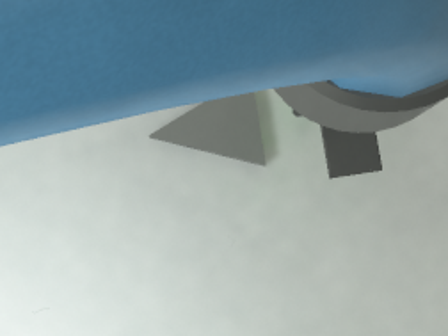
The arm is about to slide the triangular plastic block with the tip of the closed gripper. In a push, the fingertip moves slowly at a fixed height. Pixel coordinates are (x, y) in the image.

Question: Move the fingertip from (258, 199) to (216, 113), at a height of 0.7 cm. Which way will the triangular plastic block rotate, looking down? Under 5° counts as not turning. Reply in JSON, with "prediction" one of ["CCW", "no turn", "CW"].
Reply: {"prediction": "CCW"}
